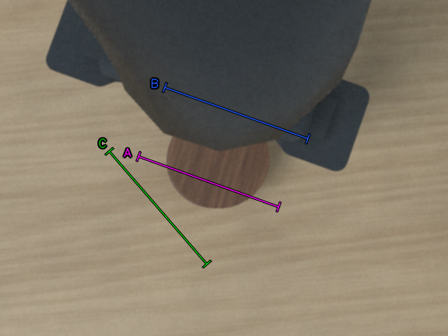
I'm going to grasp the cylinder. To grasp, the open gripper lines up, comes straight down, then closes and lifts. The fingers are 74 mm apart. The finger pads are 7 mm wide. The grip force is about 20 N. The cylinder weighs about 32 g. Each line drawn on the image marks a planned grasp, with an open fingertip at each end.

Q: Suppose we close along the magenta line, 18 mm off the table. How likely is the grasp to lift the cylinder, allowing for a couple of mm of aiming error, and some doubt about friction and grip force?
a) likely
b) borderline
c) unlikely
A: a
